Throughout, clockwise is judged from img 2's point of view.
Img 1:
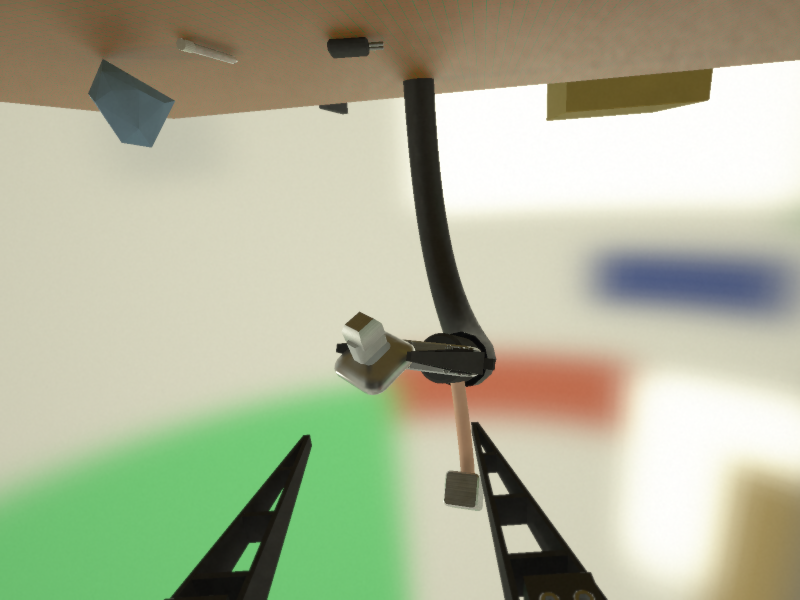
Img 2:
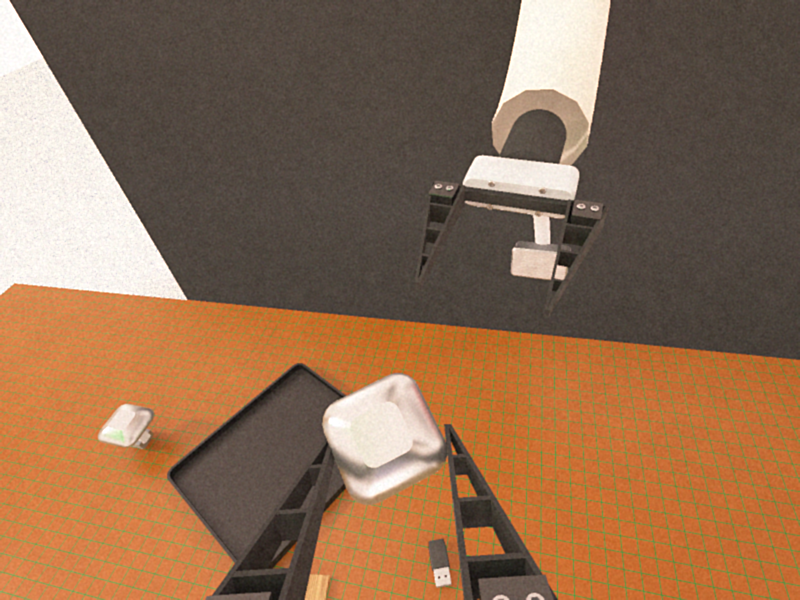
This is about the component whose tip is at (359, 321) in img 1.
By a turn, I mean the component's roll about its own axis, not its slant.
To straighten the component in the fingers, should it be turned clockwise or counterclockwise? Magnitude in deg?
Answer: clockwise, 22°
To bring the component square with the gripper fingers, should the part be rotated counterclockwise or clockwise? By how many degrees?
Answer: clockwise, 22°
